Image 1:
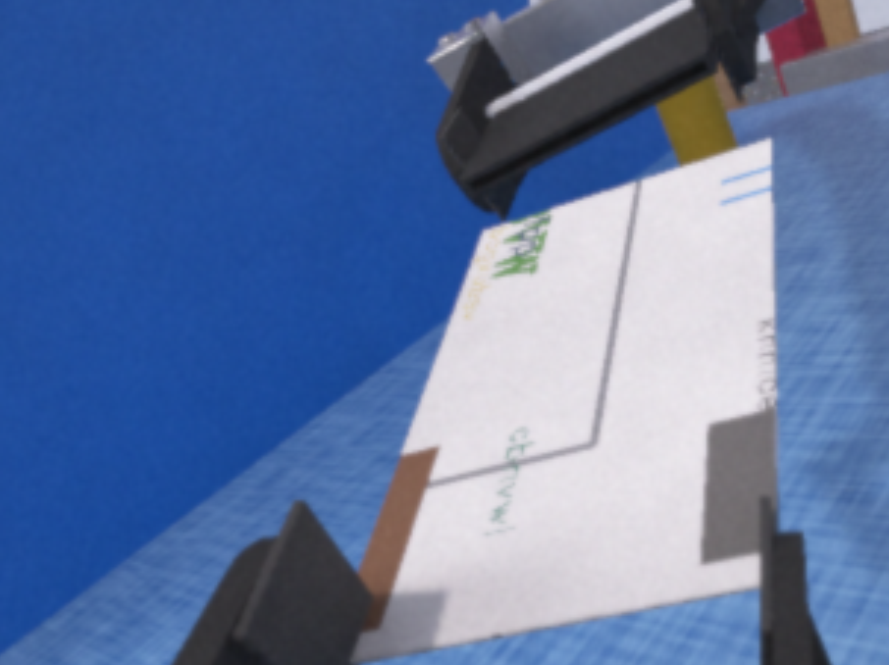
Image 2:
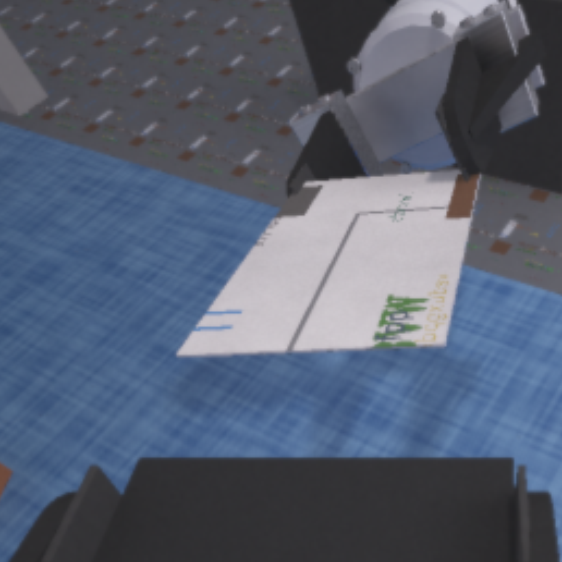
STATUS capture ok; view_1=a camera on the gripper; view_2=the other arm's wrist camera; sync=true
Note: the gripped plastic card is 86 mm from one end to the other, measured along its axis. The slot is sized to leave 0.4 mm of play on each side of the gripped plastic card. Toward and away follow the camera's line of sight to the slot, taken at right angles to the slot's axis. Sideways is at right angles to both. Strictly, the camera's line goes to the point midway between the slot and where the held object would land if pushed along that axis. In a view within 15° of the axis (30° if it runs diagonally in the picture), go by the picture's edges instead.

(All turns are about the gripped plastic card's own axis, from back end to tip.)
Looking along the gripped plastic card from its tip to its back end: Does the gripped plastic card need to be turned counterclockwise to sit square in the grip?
yes
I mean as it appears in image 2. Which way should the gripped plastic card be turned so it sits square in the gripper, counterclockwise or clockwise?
counterclockwise
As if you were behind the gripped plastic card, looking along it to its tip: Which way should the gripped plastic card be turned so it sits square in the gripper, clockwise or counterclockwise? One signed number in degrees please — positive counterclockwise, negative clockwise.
-18.2
